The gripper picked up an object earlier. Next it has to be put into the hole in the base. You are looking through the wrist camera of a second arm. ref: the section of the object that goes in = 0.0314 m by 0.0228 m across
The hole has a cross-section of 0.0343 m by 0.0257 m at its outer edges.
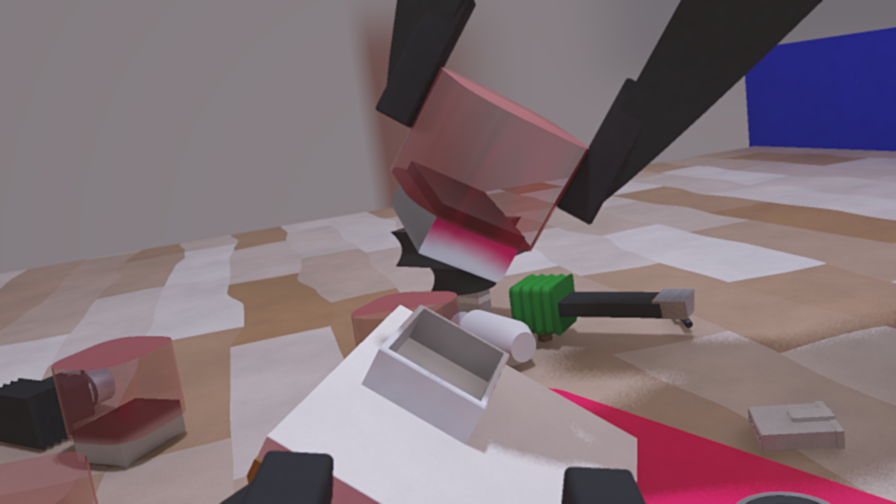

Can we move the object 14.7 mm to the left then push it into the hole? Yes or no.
No. That move goes the wrong way. Tilt the object's rear end 2.3° nearer to the camera, pivoting on its leading end. Turn it 31.0° clockwise, as seen from its rear end. Move the object 14.7 mm to the right. Then push it straight in.

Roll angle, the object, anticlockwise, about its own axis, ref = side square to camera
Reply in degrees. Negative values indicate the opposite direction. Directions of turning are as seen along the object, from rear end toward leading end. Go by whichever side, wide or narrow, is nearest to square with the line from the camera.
+24.6

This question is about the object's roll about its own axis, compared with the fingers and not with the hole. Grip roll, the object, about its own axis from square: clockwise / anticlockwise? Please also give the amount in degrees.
Anticlockwise, 31.0°

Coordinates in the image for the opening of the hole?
(450, 351)

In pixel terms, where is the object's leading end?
(442, 242)

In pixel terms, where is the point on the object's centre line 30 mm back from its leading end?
(498, 136)

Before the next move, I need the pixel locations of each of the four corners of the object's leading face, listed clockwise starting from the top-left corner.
(391, 206), (461, 234), (496, 282), (418, 252)

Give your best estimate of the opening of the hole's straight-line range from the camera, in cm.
21.0 cm

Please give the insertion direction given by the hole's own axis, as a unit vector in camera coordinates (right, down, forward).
[-0.44, 0.85, 0.30]

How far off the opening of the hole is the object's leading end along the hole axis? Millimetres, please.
25.0 mm

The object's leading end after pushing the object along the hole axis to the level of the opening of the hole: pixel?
(400, 324)
